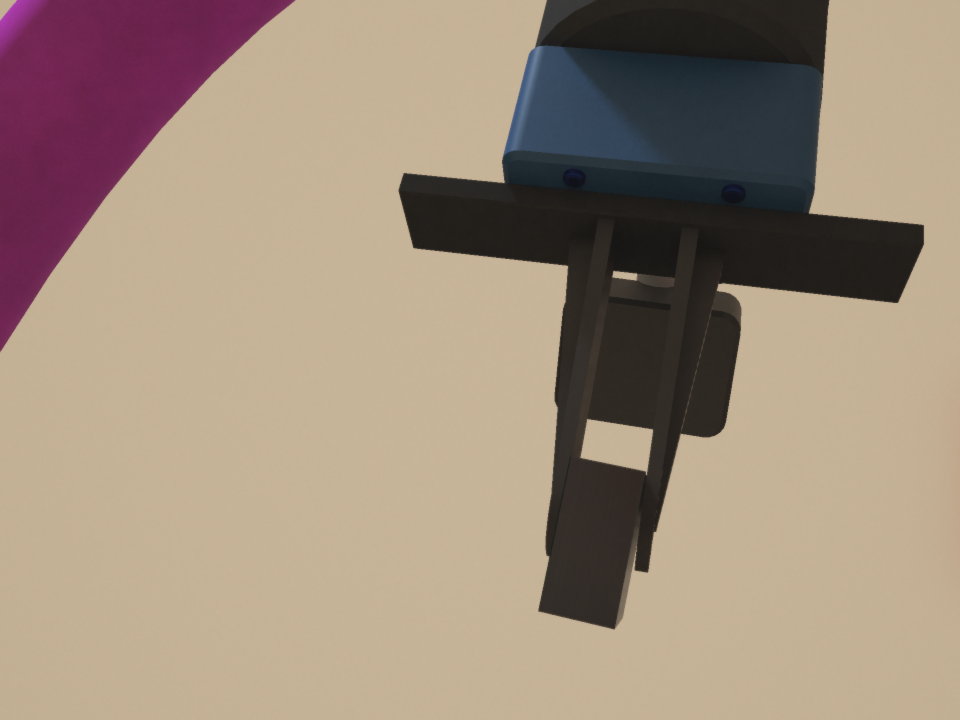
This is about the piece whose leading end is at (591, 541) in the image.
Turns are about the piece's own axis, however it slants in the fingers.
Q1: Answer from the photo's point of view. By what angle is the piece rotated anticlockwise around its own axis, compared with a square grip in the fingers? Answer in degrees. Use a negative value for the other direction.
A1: -3
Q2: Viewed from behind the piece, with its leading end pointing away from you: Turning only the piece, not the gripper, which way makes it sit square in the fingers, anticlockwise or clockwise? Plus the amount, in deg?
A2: 3° clockwise
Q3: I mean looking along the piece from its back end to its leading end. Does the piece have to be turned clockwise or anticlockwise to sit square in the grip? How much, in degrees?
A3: 3° clockwise
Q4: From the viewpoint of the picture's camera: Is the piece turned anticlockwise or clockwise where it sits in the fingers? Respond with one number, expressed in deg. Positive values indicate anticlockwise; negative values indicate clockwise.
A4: -3
